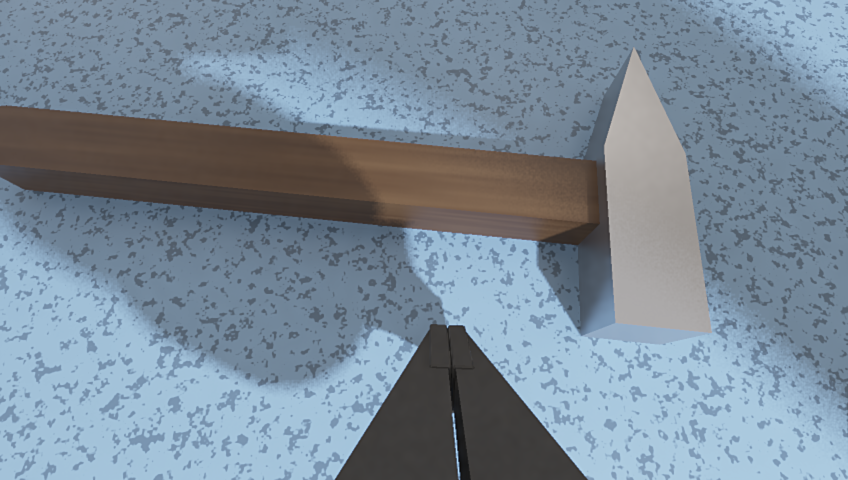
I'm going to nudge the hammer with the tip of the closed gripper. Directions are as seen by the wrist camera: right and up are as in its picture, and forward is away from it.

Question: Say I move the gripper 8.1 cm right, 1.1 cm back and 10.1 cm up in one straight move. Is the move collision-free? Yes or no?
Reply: Yes
